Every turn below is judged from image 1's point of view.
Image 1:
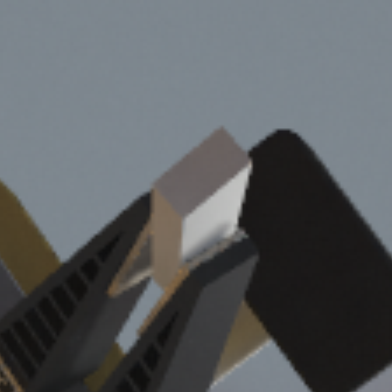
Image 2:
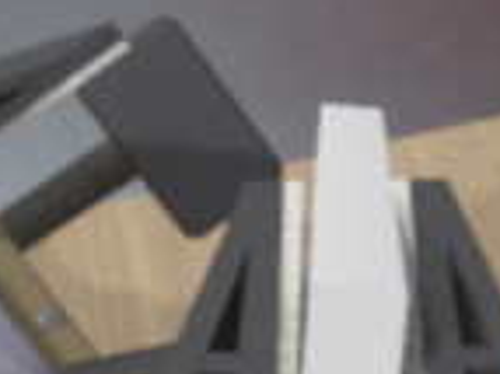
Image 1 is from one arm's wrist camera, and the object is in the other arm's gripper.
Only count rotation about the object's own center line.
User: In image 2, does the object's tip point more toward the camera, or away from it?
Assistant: Away

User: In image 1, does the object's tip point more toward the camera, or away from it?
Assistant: Toward

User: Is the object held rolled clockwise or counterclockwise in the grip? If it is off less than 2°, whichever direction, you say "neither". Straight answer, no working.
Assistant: Counterclockwise
